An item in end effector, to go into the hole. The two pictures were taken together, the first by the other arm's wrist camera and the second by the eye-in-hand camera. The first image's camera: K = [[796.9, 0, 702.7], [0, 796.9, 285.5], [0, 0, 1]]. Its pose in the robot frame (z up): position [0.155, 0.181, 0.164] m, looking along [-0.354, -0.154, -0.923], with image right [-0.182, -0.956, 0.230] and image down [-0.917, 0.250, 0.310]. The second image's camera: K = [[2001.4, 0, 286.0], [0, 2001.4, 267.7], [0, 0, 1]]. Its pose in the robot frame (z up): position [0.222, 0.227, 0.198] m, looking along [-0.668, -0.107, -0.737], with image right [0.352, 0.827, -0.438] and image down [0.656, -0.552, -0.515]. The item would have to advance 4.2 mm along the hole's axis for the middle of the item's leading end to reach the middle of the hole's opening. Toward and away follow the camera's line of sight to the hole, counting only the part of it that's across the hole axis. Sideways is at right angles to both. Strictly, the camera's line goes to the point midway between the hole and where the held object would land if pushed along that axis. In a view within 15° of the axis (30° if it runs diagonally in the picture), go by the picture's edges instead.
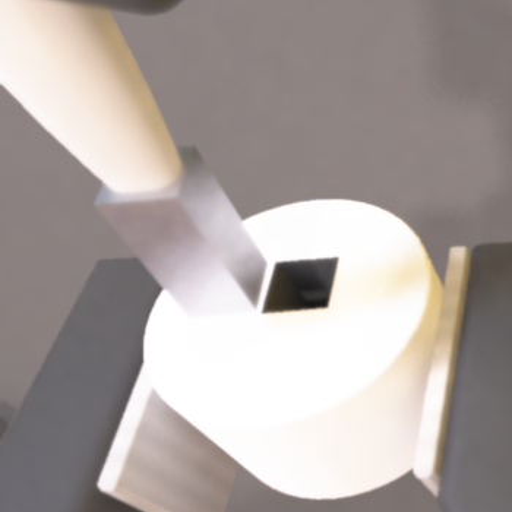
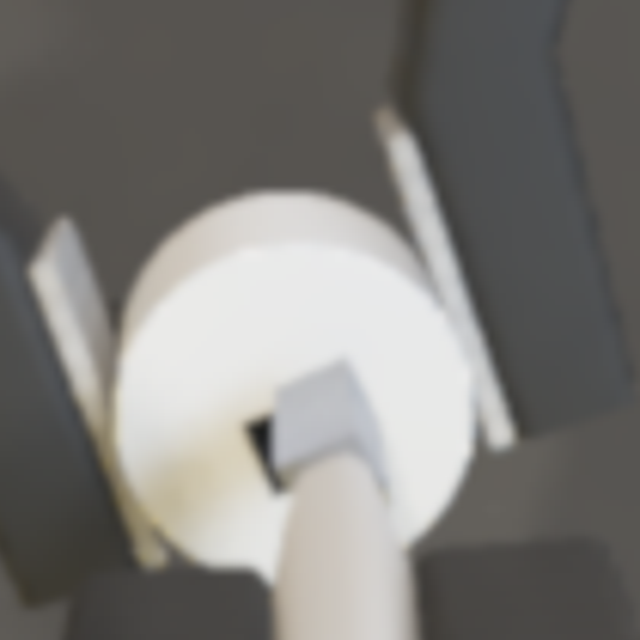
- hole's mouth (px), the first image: (301, 284)
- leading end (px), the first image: (230, 291)
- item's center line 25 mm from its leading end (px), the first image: (53, 45)
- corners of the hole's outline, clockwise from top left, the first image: (274, 261), (340, 255), (328, 308), (259, 314)
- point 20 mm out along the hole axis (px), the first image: (183, 123)
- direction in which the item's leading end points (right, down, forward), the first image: [-0.03, 0.62, 0.79]
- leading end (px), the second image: (327, 403)
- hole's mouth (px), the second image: (296, 445)
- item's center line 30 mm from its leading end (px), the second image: (343, 607)
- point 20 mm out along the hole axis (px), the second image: (313, 557)
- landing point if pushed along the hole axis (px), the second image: (323, 383)
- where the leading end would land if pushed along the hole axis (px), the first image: (254, 318)

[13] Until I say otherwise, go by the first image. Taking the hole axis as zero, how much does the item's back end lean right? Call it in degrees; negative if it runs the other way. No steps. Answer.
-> +3

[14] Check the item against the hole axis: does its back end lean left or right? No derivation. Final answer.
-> right

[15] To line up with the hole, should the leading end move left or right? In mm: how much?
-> right, 5 mm

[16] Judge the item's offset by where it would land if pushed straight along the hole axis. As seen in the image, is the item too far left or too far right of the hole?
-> Too far left

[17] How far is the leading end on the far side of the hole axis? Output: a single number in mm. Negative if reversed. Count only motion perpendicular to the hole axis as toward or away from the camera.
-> -1

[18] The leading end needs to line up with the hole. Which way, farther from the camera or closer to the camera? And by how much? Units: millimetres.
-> farther, 1 mm

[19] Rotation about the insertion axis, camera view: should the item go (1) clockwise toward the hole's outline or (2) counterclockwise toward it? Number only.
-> 1

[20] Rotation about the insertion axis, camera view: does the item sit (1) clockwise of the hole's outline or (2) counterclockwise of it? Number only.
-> 2

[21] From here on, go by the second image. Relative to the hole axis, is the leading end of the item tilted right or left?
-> right

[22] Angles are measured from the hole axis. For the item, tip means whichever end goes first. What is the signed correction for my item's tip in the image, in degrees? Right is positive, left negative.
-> -3°
